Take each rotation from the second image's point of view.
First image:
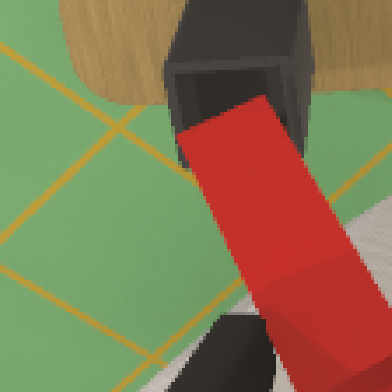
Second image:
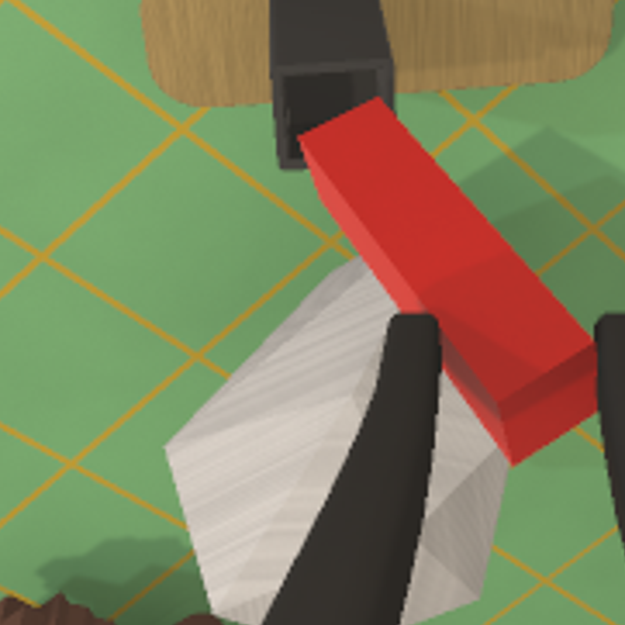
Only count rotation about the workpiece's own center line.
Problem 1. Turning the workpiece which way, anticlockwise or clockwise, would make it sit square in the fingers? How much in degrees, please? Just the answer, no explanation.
clockwise, 10 degrees
